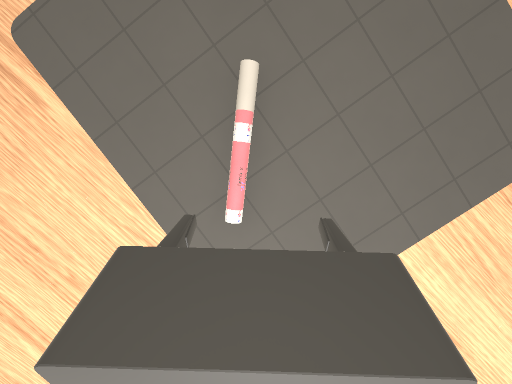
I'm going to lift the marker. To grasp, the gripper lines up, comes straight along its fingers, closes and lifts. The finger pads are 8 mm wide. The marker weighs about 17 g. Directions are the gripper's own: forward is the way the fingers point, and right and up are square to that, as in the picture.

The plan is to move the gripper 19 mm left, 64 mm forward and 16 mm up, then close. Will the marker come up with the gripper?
No.

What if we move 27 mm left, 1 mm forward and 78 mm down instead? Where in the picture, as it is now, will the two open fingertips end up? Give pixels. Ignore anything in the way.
[175, 290] and [270, 293]

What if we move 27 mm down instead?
[201, 249] and [313, 252]
